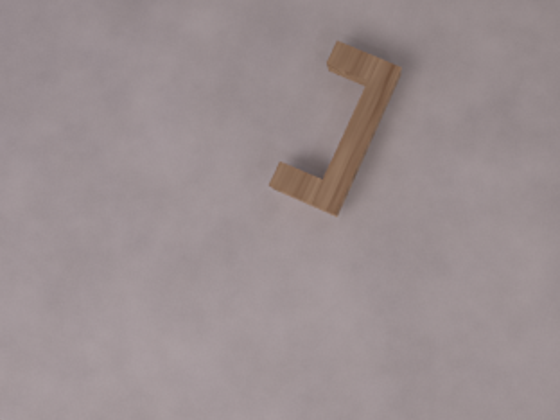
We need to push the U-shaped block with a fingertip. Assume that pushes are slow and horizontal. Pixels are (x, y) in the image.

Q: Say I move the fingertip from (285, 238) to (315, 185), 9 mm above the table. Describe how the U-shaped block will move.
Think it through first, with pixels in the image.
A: In the image, it goes mostly up.
The center of mass is at (346, 132).
The push's line passes through the center of mass.
Pushing up, through the center of mass, slides it with almost no turn.
Answer: It slides along with almost no turn.
